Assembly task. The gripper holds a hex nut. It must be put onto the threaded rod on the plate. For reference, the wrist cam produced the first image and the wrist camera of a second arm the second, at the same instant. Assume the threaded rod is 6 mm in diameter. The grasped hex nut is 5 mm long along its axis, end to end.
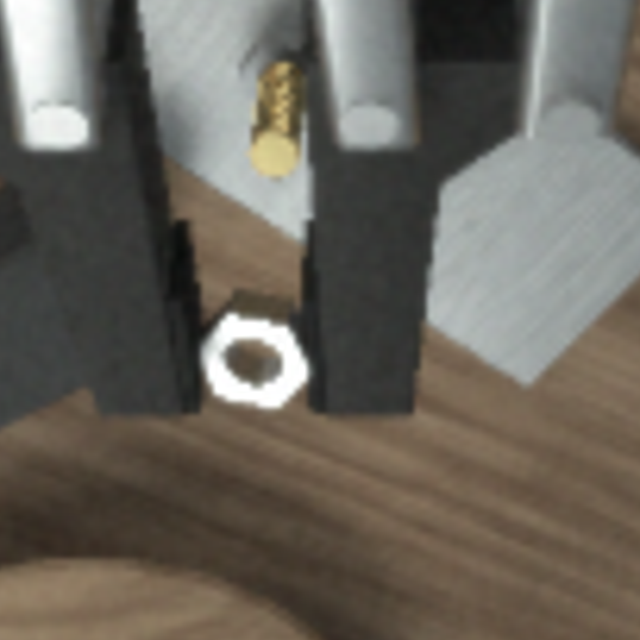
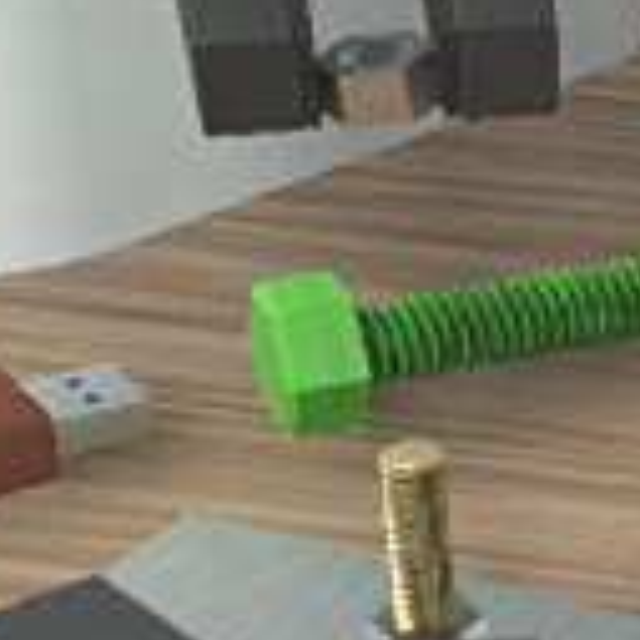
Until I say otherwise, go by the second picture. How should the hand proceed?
Tilt the hex nut's back end 7° right, pivoting on its leading end. Move the hex nut 1 mm left and 1 mm away from the camera. Then guide it straight on.

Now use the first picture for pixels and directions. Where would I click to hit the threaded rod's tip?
[274, 156]

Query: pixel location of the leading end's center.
[262, 331]

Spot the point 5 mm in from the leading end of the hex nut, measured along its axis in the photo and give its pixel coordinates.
[253, 361]

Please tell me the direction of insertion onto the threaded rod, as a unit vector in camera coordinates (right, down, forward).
[0.00, -0.63, 0.77]

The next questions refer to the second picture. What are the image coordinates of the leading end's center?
[385, 108]

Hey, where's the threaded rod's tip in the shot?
[411, 453]

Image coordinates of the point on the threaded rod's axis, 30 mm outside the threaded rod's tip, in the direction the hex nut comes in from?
[382, 148]

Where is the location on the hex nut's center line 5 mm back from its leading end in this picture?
[373, 53]

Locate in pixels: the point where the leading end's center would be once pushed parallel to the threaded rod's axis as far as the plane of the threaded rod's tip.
[417, 456]

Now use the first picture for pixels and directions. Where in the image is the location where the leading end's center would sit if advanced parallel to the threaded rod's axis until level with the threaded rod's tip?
[279, 162]
